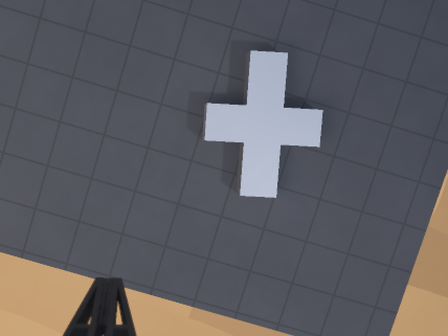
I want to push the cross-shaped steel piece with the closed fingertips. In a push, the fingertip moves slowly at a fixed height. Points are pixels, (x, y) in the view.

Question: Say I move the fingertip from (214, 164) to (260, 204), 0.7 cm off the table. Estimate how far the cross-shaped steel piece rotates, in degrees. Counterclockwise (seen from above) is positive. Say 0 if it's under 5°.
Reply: 17
